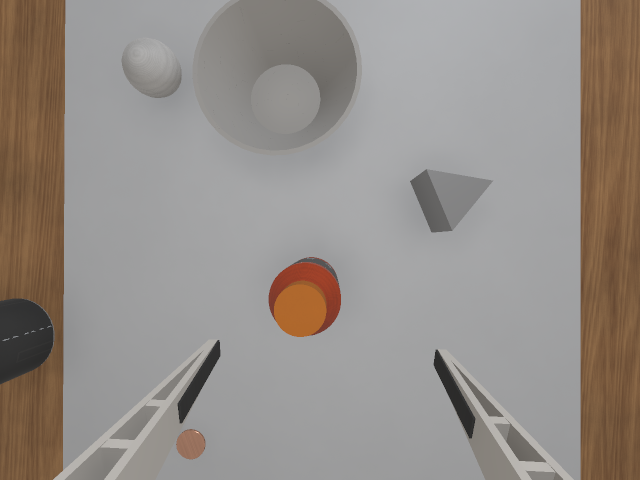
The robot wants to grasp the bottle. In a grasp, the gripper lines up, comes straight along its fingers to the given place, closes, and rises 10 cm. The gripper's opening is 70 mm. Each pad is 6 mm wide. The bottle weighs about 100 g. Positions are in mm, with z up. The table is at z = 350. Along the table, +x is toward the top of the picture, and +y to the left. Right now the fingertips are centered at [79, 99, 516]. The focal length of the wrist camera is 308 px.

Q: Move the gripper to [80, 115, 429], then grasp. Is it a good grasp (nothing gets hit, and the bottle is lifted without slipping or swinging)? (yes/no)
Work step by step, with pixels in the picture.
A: Open fingertips: [246, 296] and [360, 300]
Their height above the table: 79 mm
Way in: clear.
The fingers overlap it by 26 mm from their tips.
Width at the pads: 37 mm
Once gripped, the pads press on it about 35° from head-on.
Weight: about 100 g
Center of mass: [307, 292]
The pads can hold that.
Answer: yes
